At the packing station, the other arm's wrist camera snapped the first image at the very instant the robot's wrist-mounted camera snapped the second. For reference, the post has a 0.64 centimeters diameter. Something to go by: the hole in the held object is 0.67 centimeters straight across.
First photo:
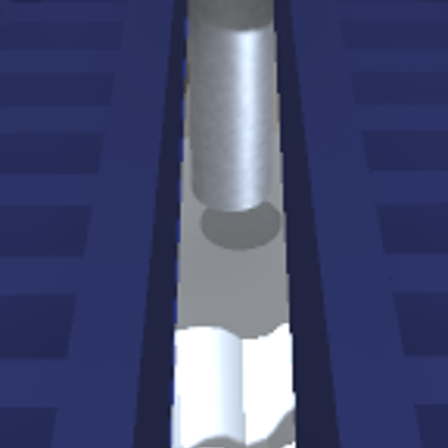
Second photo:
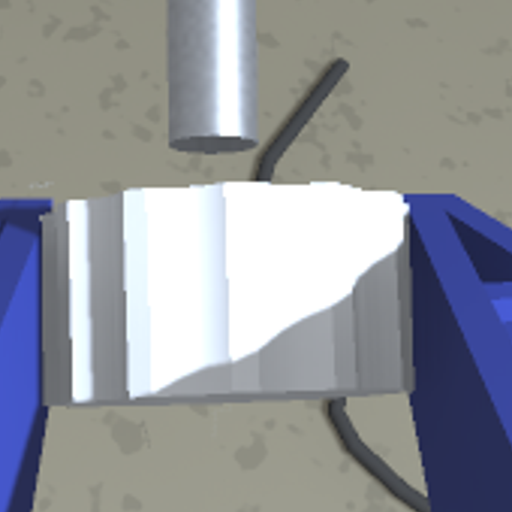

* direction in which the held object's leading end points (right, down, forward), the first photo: [-0.02, -0.86, -0.51]
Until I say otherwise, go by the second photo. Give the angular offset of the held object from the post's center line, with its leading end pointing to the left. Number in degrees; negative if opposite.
+1
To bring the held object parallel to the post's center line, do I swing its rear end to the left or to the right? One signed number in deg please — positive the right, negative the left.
-1
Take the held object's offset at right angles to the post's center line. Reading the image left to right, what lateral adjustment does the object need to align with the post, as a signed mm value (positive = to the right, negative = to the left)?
-0.8 mm
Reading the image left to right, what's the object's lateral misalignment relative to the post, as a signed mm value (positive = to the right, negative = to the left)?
+0.8 mm
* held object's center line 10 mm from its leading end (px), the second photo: [230, 352]
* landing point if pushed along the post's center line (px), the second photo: [224, 147]
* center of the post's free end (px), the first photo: [231, 185]
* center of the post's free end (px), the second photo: [213, 144]
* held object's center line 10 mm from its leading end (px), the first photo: [243, 312]
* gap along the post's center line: 4.7 mm
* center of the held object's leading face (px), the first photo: [240, 222]
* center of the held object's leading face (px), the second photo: [224, 212]
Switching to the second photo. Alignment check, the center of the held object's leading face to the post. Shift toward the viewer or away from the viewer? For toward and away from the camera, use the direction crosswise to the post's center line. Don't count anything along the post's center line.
toward
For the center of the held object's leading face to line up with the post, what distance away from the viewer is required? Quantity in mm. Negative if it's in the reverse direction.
-1.1
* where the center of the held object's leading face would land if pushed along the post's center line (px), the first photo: [240, 176]
